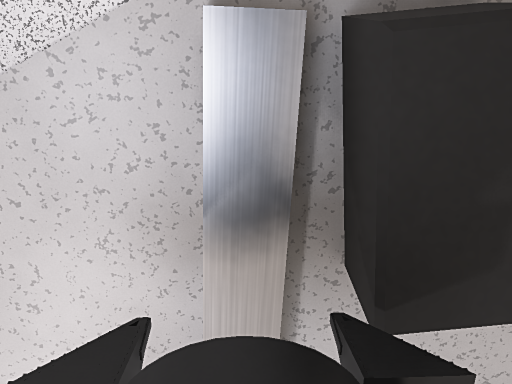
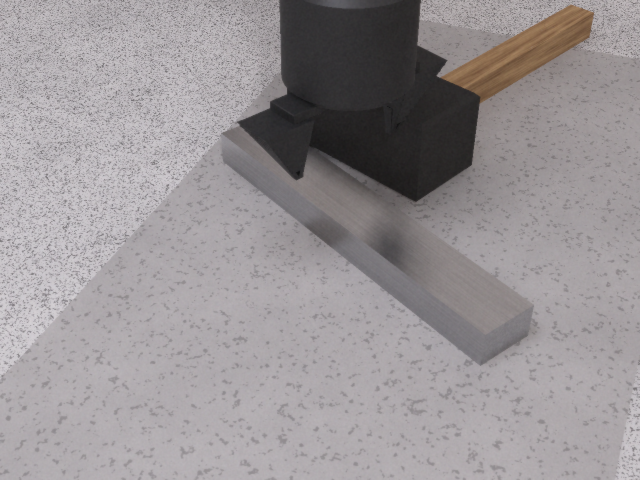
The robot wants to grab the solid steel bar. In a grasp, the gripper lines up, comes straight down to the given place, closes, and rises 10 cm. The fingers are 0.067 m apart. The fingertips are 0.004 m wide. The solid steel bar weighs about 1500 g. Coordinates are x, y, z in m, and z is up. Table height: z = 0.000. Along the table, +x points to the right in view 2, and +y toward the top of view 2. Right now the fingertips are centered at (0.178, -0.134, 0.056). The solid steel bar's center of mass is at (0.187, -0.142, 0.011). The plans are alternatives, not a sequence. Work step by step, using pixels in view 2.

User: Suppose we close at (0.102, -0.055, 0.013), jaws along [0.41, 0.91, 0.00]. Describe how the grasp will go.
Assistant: Open fingertips: (203, 167) and (251, 117)
Their height above the table: 0.013 m
Way in: clear.
The fingers overlap it by 0.009 m from their tips.
They meet a corner or a slope.
That's too steep for friction to hold.
Answer: It slips out as the fingers close.

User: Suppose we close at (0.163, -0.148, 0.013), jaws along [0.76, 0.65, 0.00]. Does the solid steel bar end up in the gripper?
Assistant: Open fingertips: (275, 250) and (360, 205)
Their height above the table: 0.013 m
Way in: a finger hits the solid steel bar at (359, 191).
Answer: No.

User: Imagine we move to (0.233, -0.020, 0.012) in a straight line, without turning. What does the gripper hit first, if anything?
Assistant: Path of the gripper's tip: (345, 153) to (420, 116)
Height above the table: 0.056 m to 0.012 m
After 0.012 m, a finger hits the mallet at (399, 120).
Answer: The mallet
